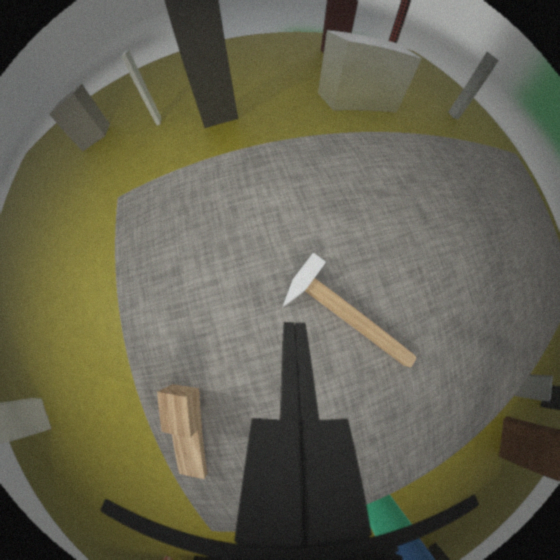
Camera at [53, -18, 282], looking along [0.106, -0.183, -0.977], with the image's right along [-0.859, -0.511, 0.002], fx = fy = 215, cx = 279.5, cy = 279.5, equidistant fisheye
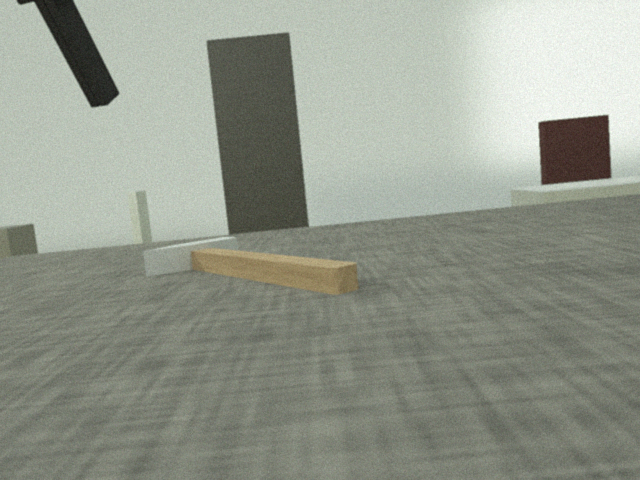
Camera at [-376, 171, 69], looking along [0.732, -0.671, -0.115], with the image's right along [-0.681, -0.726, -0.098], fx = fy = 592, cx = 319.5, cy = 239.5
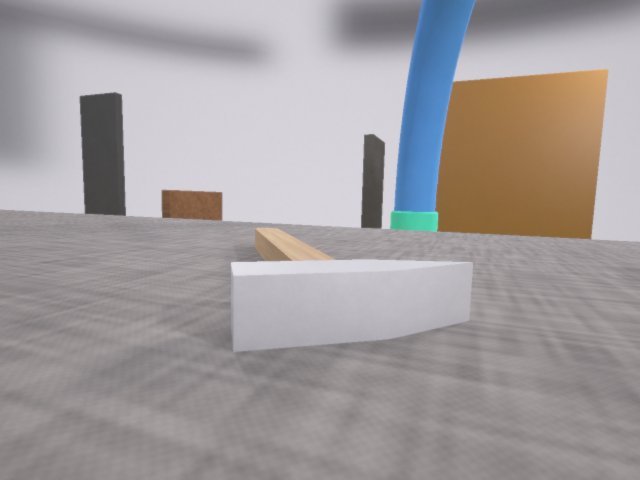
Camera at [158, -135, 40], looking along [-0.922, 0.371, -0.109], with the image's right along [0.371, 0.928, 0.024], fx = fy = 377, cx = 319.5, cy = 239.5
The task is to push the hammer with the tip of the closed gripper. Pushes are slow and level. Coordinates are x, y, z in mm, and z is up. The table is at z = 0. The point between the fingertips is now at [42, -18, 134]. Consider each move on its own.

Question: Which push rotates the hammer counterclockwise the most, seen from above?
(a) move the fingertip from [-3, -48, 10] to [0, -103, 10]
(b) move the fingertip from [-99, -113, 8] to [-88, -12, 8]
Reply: (a)
